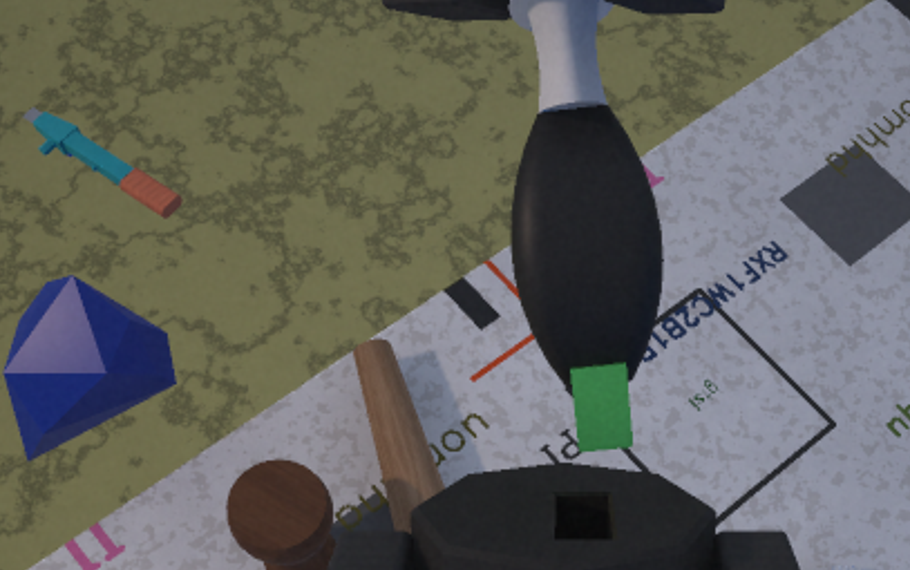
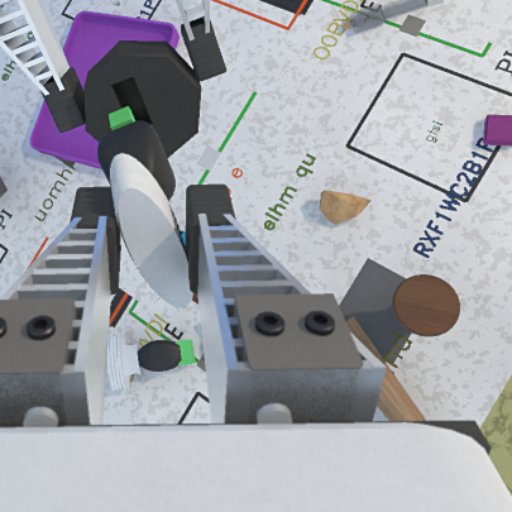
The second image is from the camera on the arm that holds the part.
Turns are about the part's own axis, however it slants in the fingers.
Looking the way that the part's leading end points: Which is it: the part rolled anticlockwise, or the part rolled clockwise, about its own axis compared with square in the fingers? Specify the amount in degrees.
Anticlockwise, 19.7°
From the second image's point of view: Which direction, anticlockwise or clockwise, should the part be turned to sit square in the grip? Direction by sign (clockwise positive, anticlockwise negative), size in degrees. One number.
19.7
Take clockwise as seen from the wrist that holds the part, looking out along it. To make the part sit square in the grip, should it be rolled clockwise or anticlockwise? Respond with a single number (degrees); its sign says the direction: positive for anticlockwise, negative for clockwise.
-19.7
